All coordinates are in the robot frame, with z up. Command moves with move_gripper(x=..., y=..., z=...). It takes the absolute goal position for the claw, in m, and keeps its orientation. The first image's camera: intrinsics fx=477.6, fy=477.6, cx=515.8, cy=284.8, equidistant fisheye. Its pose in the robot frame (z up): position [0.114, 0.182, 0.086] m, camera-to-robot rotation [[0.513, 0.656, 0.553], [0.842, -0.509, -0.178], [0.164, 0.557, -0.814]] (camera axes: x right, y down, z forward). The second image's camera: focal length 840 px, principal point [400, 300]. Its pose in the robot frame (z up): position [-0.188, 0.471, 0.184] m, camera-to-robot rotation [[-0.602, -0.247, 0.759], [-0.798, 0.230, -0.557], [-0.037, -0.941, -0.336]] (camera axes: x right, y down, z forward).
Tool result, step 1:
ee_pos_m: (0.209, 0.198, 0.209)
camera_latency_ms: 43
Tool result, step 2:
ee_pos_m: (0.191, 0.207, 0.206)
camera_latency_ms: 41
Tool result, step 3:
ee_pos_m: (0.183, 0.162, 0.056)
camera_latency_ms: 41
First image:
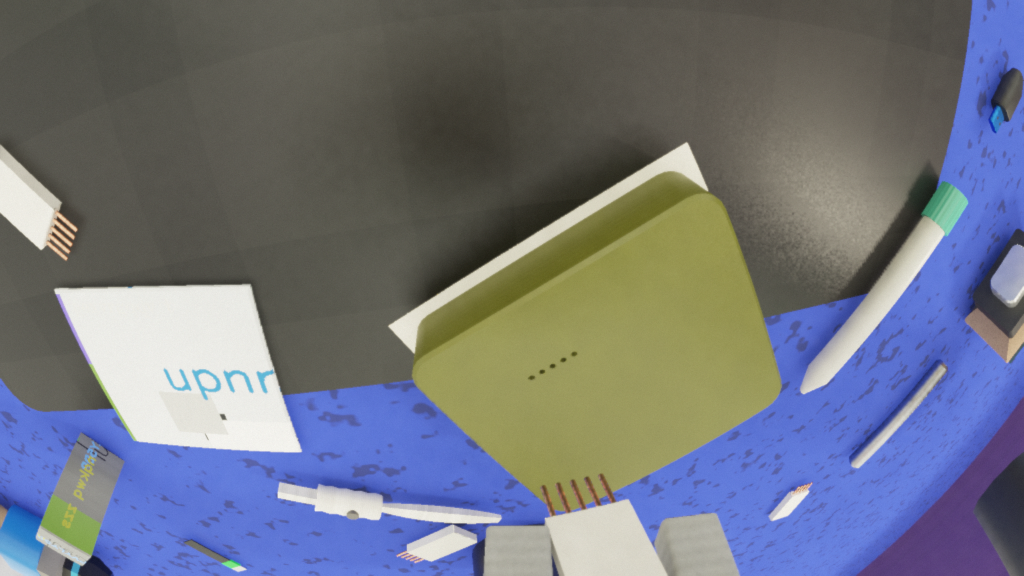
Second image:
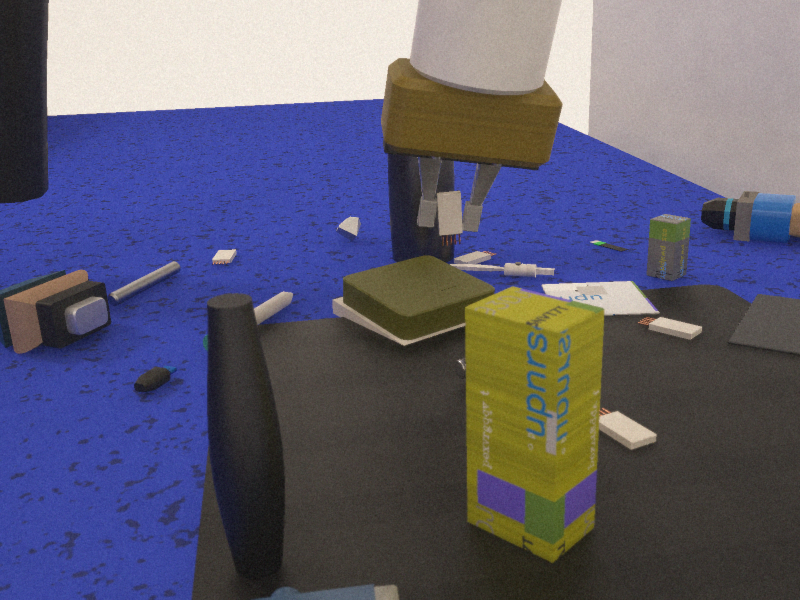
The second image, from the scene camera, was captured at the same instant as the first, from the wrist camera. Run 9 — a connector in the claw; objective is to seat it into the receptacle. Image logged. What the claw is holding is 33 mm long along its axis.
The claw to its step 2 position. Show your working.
Now at (0.183, 0.162, 0.056)
Move by (0.008, 0.045, 0.150)
x: 0.183 + 0.008 = 0.191
y: 0.162 + 0.045 = 0.207
z: 0.056 + 0.150 = 0.206
Answer: move_gripper(x=0.191, y=0.207, z=0.206)
